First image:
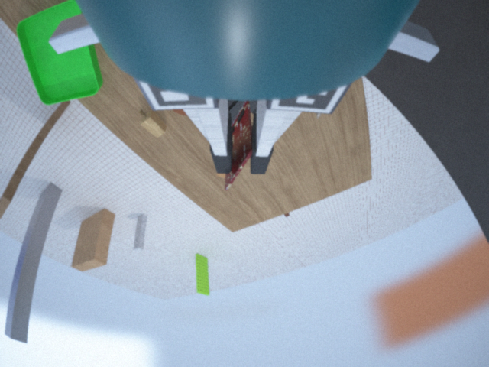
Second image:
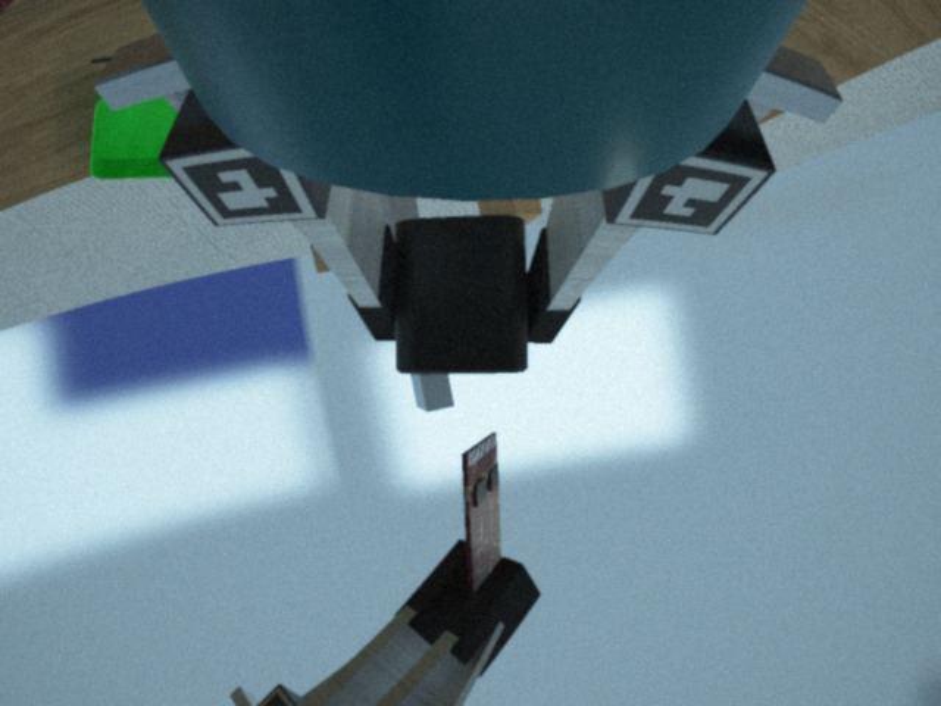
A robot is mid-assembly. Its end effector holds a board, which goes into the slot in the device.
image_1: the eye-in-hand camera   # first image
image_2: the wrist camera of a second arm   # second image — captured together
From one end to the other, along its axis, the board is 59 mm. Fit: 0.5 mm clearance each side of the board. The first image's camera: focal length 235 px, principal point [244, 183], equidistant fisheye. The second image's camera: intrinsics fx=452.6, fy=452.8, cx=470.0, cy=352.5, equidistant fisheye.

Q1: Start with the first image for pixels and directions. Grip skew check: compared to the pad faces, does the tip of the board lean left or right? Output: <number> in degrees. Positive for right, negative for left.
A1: -2
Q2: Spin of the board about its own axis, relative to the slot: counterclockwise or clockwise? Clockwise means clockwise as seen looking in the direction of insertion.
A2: counterclockwise
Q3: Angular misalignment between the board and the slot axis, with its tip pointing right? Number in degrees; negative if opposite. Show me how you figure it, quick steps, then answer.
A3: Tip at [237, 115]
50 mm back along its center line: [238, 160]
If it were straight, that would be at [235, 159]
The difference has a component of 2.4 px right
At about 1.93 px/mm, that's 2.4 / 1.93 = 1.2 mm
Its tail end leans asin(1.2 / 50) = 1° that way, so its tip points left
Answer: -1
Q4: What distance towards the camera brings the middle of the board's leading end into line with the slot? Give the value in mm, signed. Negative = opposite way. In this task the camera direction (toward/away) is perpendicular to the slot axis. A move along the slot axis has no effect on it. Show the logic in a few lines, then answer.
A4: The first image: tip at [237, 115], slot at [240, 97]
The second image: tip at [480, 441], slot at [470, 369]
Let g be the gap along the axis, d the offset away from the first image's camera, and s the offset to the right in the first image
s ≈ -1.0 mm
In the first image it looks 12.5 mm out along the axis: 0.38 g + 0.93 d + 0.01 s = 12.5
In the second image it looks 20.8 mm out along the axis: 1.0 g - 0.04 d + 0.04 s = 20.8
Solving: g = 21.0 mm, d = 4.9 mm
Answer: +4.9
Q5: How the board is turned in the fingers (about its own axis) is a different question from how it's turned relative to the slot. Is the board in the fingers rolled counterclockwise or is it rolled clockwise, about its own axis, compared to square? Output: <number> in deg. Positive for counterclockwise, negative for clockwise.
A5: -26
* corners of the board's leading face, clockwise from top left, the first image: [246, 97], [248, 98], [229, 132], [227, 131]
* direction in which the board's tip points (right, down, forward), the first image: [-0.03, -0.70, 0.72]
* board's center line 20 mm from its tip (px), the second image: [483, 506]
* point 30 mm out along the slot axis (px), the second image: [472, 475]
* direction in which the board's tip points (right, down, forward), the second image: [-0.04, -1.00, -0.02]
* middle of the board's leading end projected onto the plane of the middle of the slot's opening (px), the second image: [479, 368]
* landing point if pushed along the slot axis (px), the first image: [238, 103]
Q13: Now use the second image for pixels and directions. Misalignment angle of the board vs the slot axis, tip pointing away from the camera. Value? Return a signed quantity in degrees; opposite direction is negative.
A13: 0
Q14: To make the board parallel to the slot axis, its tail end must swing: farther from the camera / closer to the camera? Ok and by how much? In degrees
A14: 0°
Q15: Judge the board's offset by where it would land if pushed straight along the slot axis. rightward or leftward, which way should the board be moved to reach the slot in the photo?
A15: leftward
